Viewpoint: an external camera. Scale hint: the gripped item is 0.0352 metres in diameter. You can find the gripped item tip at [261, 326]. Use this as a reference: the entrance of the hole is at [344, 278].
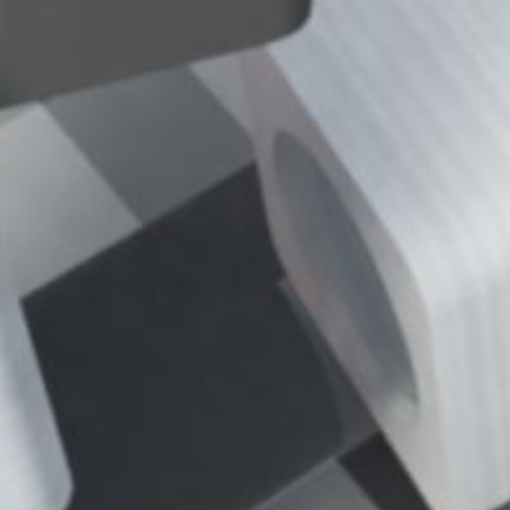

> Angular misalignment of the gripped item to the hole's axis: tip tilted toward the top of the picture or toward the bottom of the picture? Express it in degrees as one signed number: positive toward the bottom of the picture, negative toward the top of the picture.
-6.0

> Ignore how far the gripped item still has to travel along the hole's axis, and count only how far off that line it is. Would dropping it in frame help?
No

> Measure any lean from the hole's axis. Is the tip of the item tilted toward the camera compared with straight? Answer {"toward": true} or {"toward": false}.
{"toward": false}

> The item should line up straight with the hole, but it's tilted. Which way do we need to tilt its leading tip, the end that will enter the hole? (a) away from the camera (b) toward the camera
b
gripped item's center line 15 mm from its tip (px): [149, 396]
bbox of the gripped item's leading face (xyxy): [182, 199, 343, 454]
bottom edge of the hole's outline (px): [405, 412]

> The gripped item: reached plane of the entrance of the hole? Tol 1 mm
no
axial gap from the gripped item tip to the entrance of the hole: 11.1 mm
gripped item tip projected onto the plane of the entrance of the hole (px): [346, 284]
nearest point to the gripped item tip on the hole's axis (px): [259, 320]
